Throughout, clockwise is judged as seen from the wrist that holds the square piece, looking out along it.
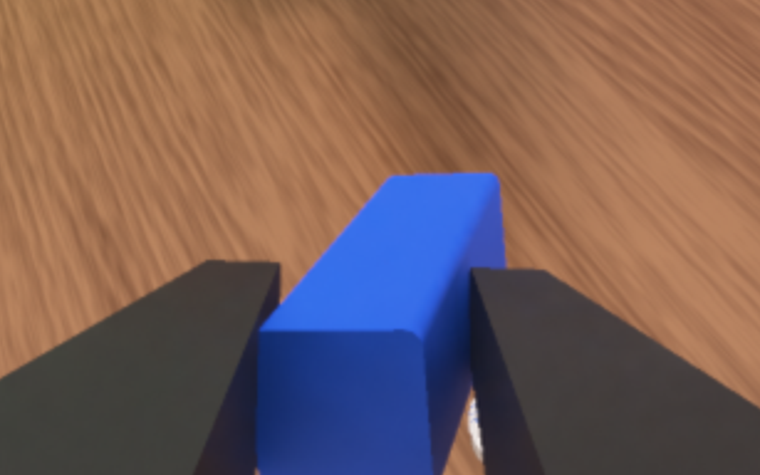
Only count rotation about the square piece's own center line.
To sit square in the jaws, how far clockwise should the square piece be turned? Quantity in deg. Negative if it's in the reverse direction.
6
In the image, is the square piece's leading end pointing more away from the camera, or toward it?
away
